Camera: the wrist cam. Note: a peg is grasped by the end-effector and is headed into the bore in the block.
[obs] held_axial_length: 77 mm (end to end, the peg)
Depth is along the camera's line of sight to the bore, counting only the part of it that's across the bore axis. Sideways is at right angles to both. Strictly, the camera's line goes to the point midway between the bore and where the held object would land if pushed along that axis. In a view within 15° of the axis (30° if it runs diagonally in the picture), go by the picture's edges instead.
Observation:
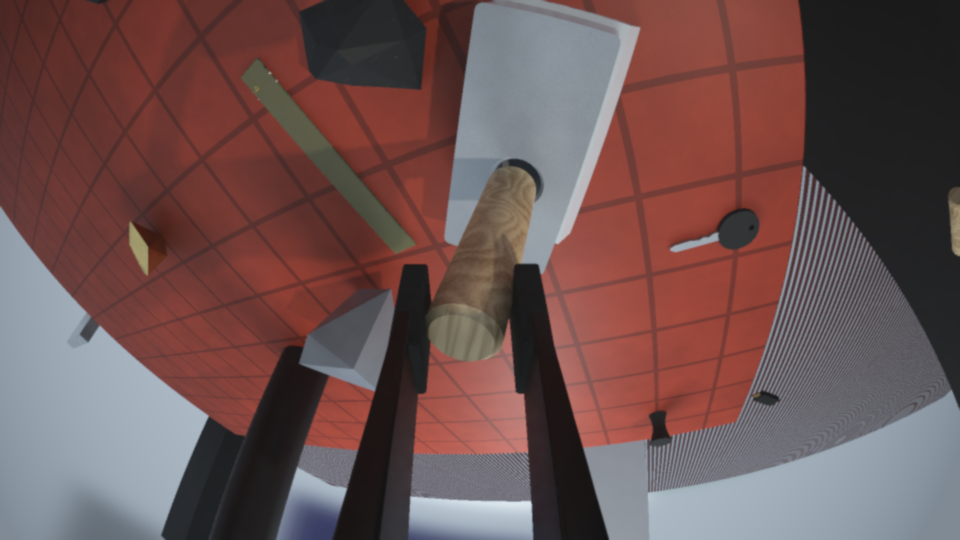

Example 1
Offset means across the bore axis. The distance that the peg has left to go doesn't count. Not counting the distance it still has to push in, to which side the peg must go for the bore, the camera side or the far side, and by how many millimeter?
To the far side, 1.1 mm.

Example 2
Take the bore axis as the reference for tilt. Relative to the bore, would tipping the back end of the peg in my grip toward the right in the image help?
No

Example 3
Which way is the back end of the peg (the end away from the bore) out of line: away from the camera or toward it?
Toward it

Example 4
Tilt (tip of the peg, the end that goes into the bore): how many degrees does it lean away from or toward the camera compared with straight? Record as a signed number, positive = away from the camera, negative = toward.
6°

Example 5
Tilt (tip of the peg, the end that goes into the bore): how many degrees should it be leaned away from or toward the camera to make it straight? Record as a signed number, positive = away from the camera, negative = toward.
-6°
